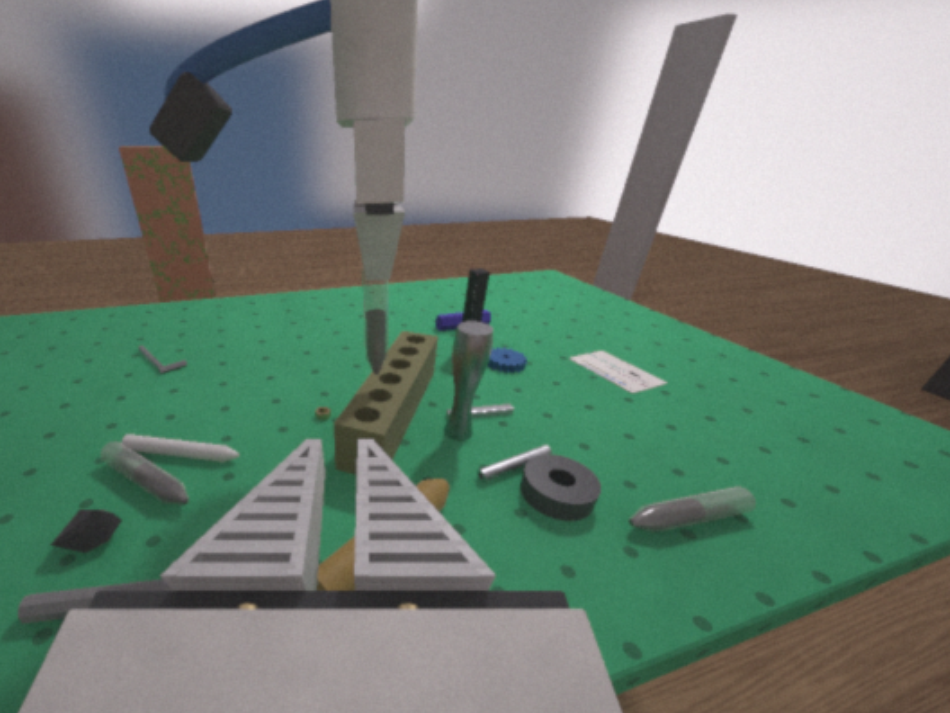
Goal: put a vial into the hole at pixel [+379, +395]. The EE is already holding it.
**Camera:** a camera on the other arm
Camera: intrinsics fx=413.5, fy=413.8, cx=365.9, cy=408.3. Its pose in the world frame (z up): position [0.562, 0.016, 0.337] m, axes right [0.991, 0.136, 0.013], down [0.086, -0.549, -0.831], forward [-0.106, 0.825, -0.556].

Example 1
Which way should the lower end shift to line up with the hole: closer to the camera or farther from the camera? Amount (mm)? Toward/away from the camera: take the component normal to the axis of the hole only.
Can't tell exactly from this view: somewhere between 14.0 mm closer and 2.0 mm closer. I'd look again from closer, or from another side.
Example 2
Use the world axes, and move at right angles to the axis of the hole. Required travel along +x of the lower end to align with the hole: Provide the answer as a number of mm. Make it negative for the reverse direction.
+4.1
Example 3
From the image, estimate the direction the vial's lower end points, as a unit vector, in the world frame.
[0.05, -0.03, -1.00]
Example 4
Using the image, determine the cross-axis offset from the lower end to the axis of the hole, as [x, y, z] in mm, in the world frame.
[4.1, -11.6, 0.0]
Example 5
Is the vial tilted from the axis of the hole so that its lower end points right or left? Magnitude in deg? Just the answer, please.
Right, 2°
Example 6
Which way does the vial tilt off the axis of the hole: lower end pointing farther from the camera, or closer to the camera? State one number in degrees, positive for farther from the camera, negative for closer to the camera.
-2
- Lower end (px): (376, 374)
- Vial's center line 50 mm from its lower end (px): (375, 315)
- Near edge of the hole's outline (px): (379, 402)
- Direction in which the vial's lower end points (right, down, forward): [0.03, 0.85, 0.52]
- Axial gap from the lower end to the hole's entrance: 12.6 mm
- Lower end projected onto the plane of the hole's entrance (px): (376, 387)
